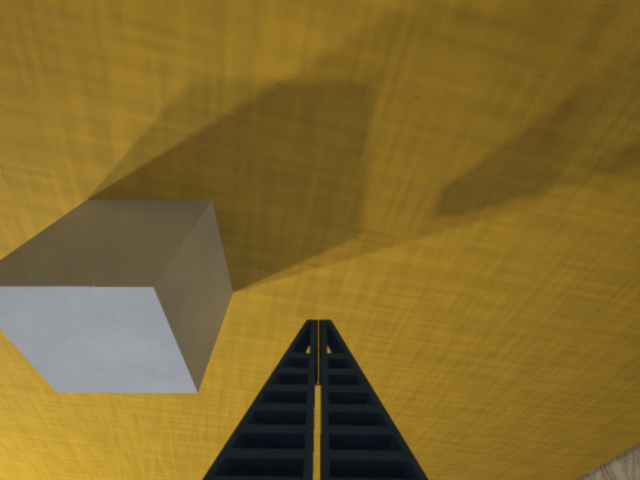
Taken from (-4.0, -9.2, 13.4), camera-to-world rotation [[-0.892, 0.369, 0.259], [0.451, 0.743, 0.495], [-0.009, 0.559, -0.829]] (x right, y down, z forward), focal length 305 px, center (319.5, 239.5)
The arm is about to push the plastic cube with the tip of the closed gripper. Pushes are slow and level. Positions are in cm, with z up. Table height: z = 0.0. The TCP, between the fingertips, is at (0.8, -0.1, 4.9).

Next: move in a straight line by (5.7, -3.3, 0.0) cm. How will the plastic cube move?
It slides along with almost no turn.

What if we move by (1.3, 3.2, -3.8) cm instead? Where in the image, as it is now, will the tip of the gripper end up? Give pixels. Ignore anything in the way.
(325, 316)

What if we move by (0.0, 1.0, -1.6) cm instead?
(328, 315)
